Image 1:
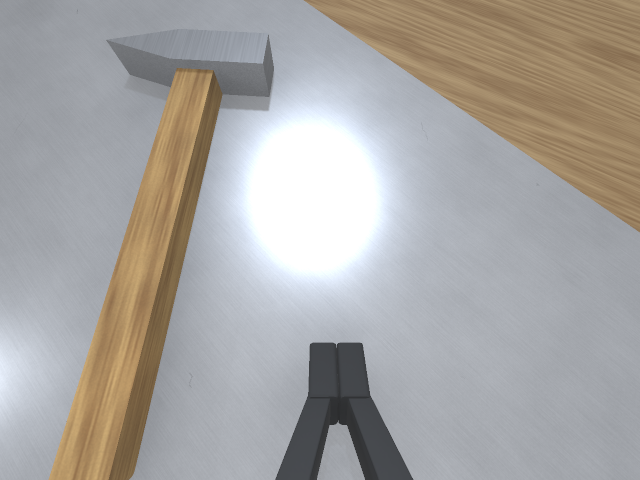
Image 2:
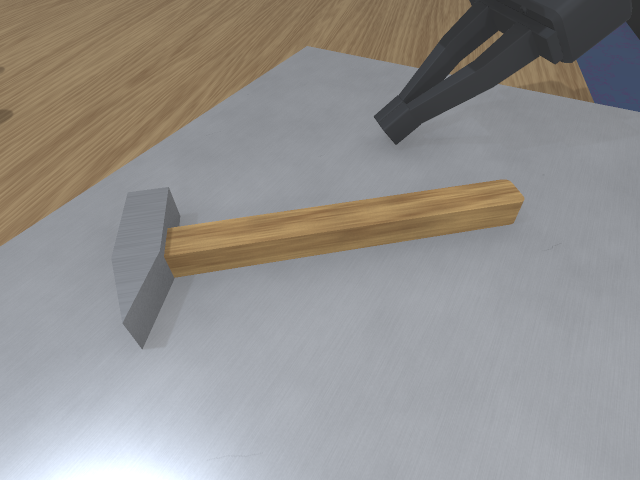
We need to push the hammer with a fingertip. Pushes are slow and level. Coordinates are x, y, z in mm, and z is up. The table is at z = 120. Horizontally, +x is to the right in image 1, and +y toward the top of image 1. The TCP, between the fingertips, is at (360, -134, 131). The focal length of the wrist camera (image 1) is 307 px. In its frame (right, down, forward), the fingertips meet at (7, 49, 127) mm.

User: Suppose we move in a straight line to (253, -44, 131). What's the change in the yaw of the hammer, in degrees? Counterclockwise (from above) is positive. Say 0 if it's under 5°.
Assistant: -32

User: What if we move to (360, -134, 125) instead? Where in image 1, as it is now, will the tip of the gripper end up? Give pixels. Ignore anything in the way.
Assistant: (335, 356)
